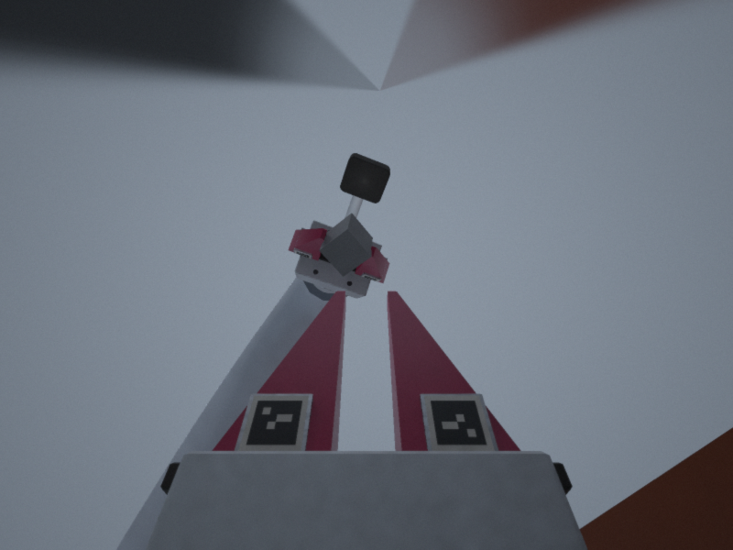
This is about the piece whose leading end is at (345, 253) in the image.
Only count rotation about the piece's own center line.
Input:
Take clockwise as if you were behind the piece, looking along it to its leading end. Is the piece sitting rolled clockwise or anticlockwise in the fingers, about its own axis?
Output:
Anticlockwise
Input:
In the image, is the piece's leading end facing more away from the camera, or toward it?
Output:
Toward
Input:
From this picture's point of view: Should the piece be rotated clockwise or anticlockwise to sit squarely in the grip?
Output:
Anticlockwise
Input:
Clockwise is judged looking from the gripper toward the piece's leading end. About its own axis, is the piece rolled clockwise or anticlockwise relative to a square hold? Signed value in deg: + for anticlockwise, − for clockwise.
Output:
31
